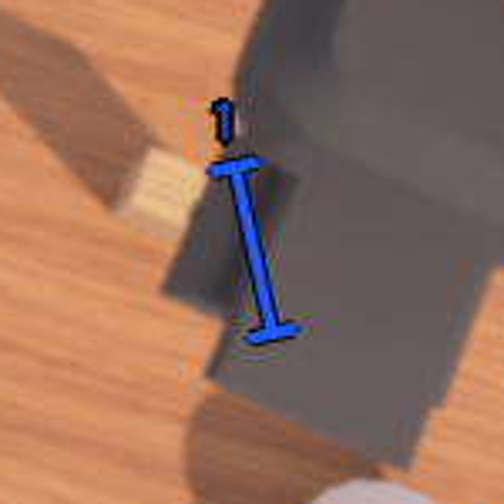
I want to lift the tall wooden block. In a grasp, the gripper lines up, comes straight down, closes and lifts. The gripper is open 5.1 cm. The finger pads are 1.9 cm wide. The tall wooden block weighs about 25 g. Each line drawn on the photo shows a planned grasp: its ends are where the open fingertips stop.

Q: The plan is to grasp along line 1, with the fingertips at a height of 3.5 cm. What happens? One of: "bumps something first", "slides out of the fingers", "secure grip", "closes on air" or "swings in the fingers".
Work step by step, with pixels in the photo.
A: Open fingertips: (234, 166) and (272, 333)
Way in: clear.
The fingers overlap it by 3.6 cm from their tips.
They meet a corner or a slope.
That's too steep for friction to hold.
Answer: slides out of the fingers
